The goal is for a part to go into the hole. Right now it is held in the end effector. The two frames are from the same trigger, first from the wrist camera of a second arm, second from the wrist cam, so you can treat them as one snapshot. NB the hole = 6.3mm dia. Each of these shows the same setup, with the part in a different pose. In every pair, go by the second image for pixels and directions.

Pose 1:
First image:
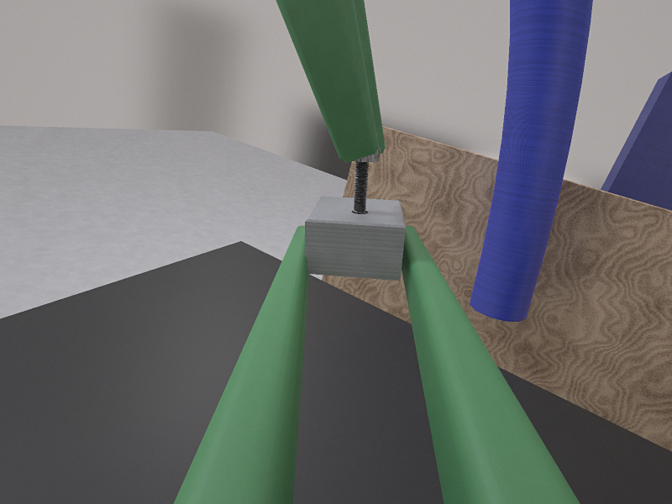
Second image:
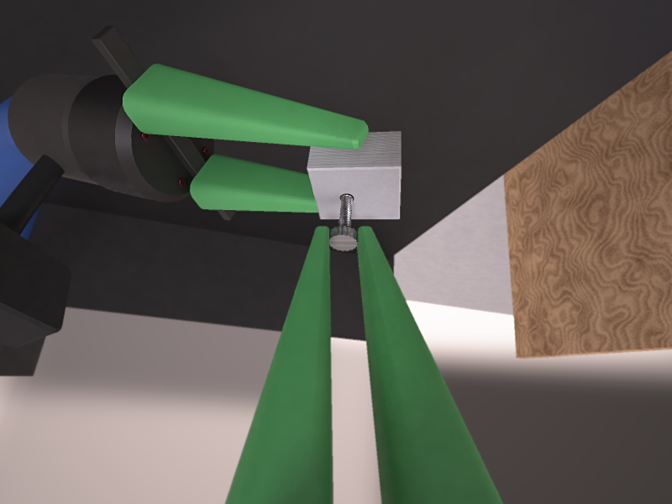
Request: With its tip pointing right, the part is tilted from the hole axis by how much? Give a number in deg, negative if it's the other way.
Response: -0.1
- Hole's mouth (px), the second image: (346, 198)
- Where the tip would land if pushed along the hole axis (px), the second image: (347, 197)

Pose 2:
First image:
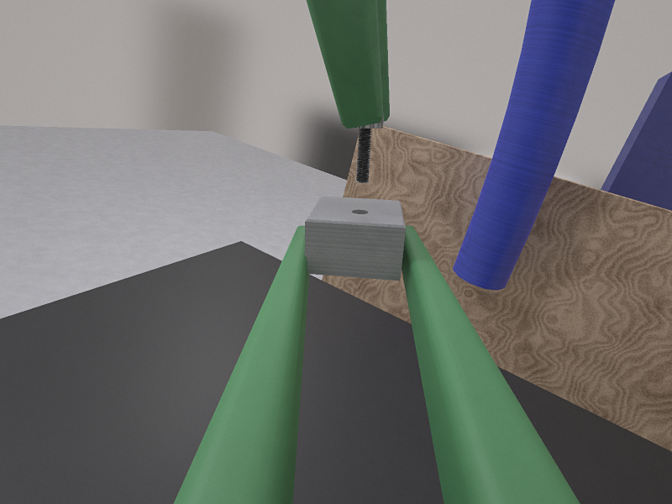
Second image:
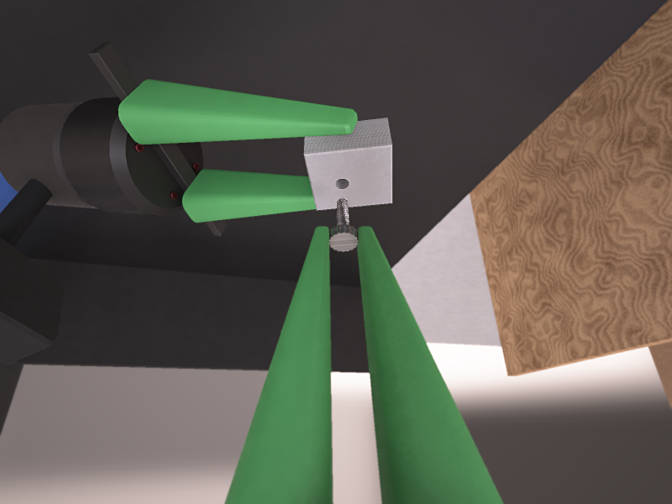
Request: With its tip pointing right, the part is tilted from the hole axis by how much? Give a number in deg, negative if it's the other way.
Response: 0.4
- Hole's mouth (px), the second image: (342, 184)
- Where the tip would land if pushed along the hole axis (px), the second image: (341, 184)
